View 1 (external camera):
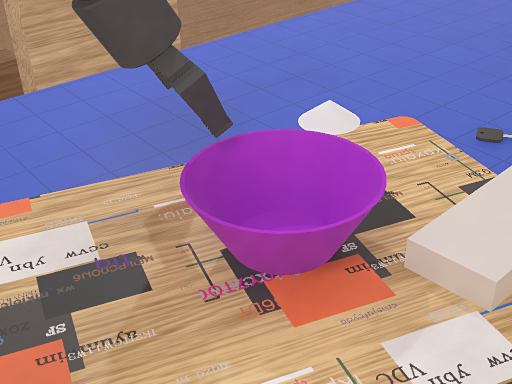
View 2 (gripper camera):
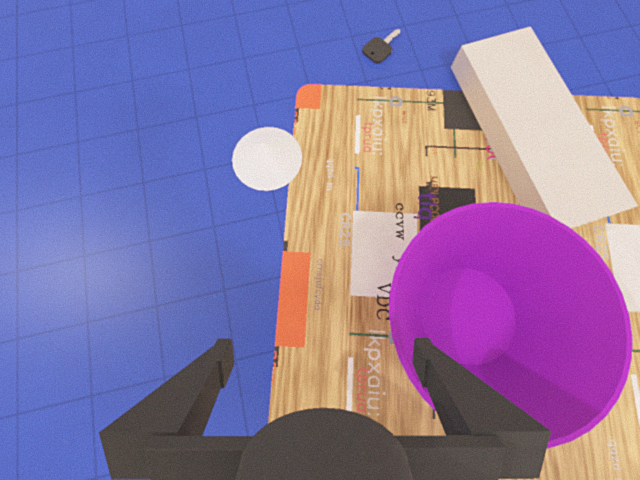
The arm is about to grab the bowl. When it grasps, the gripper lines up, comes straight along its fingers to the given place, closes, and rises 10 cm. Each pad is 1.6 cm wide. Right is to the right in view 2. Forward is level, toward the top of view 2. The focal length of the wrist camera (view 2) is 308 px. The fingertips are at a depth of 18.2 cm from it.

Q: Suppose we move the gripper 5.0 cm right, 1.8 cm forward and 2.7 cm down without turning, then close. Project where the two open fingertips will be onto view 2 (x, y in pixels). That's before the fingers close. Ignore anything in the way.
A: (318, 319) and (472, 318)

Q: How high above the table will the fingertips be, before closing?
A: 5.2 cm

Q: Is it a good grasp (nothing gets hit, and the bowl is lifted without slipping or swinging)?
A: No
